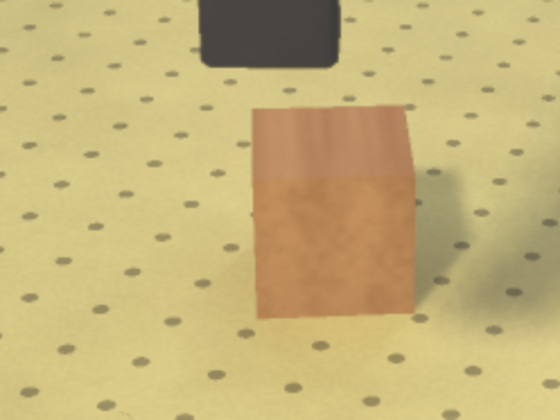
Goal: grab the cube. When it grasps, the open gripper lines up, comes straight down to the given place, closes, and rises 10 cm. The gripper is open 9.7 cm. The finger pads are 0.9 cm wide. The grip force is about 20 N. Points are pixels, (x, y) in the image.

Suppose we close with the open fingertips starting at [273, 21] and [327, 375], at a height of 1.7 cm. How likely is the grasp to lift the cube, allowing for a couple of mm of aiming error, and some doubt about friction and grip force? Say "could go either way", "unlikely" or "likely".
could go either way
